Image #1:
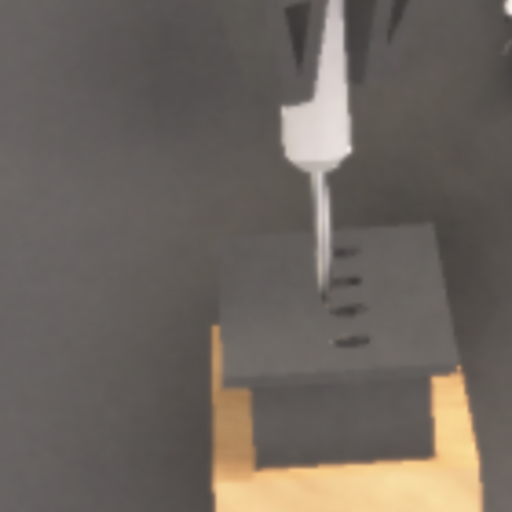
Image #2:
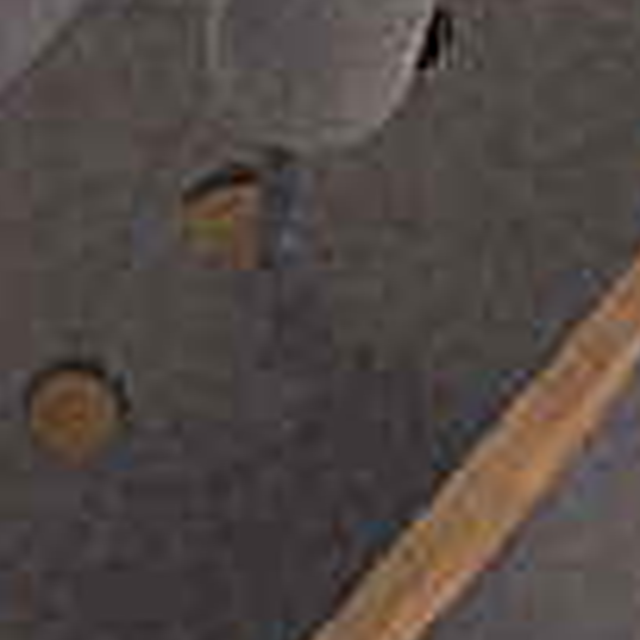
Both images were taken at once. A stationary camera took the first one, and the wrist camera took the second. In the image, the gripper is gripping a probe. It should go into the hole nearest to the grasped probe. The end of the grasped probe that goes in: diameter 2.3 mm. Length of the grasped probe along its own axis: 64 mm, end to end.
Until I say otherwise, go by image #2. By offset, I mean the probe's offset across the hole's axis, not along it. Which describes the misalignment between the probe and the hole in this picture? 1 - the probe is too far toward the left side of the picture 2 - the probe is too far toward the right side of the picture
2

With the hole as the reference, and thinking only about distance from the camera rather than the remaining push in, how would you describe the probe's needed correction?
Further from the camera
